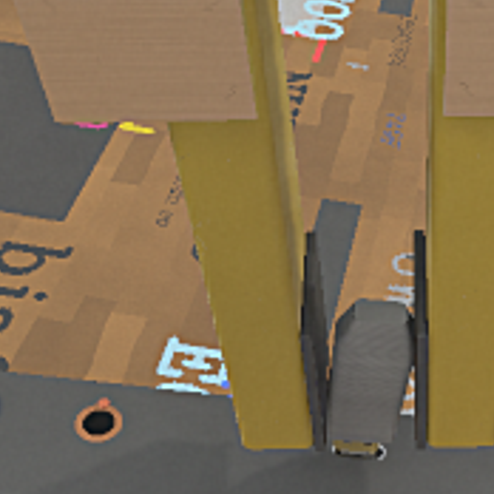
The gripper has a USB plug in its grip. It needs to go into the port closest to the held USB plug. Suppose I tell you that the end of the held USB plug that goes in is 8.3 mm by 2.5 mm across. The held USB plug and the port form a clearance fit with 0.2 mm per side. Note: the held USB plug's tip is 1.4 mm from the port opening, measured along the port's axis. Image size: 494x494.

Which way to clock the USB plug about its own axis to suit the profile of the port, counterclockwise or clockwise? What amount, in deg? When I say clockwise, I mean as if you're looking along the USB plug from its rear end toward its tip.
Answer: 3 degrees clockwise
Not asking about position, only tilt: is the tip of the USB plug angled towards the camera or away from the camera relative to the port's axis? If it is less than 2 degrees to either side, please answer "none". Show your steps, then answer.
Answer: Tip at (355, 445)
30 mm back along its center line: (373, 350)
If it were straight, that would be at (368, 337)
The difference has a component of 12.2 px towards the camera
At about 4.87 px/mm, that's 12.2 / 4.87 = 2.5 mm
Its rear end leans asin(2.5 / 30) = 5° that way, so its tip points away from the camera
Answer: away
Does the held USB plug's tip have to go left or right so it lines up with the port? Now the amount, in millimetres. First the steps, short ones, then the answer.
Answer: Tip at (355, 445), port at (358, 450)
Gap along the axis ≈ 1.4 mm
Pushed straight in, it lands at (355, 450)
Its miss has a component of 3.5 px left
Scale that way ≈ 5.53 px/mm
Offset = 3.5 / 5.53 = 0.6 mm
Answer: 0.6 mm right
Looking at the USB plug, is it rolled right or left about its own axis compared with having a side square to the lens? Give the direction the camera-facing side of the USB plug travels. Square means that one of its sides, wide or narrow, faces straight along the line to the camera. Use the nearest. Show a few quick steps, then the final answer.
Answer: Across its tip, its midline runs from (333, 444) to (378, 447)
Square to the camera, that would run from (333, 441) to (378, 449)
So it's rolled about 7° right
Answer: right
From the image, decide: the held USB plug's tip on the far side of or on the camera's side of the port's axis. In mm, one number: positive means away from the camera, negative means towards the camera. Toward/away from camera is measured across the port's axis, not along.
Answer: -0.1
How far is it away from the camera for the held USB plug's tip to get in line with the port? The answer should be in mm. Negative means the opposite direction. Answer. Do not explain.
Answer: 0.1
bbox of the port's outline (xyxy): [334, 442, 382, 458]
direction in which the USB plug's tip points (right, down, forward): [-0.13, 0.53, 0.84]
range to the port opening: 19.0 cm
